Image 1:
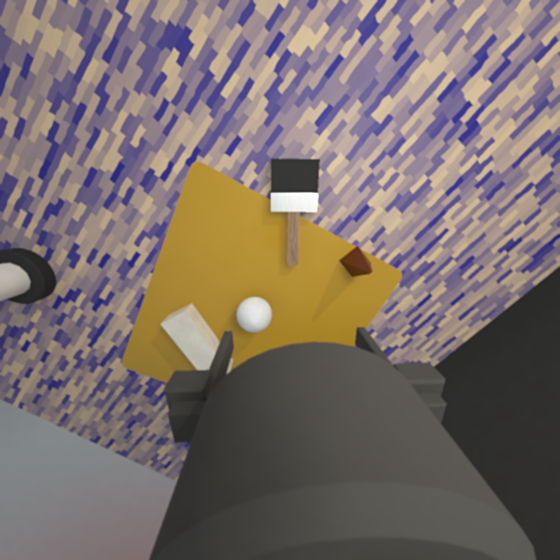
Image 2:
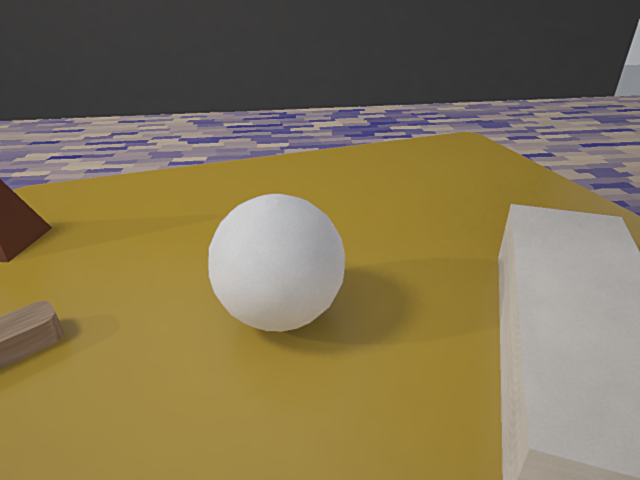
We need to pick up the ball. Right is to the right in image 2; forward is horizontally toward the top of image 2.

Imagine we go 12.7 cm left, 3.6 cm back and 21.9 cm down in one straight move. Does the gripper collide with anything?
No.
